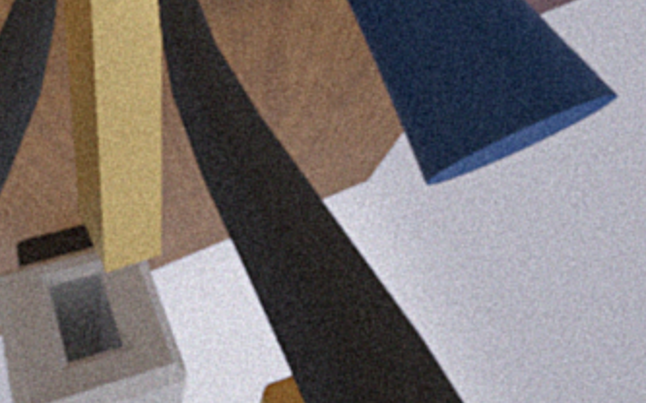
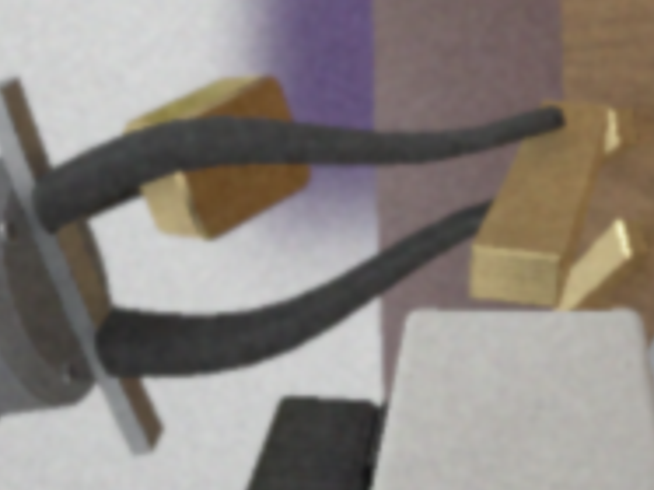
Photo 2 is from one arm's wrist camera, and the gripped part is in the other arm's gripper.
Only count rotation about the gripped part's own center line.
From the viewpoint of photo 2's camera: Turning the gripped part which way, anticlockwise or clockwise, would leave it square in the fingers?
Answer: anticlockwise
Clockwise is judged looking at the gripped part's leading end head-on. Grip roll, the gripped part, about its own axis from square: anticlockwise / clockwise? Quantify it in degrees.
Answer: clockwise, 20°
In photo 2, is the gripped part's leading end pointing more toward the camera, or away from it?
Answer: toward
